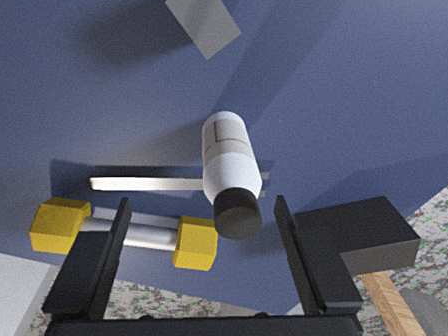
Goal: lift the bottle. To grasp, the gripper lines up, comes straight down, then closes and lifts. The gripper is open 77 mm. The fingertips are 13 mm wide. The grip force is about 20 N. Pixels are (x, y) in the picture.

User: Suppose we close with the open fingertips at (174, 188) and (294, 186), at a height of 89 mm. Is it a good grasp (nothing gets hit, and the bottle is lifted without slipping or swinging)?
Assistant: Yes
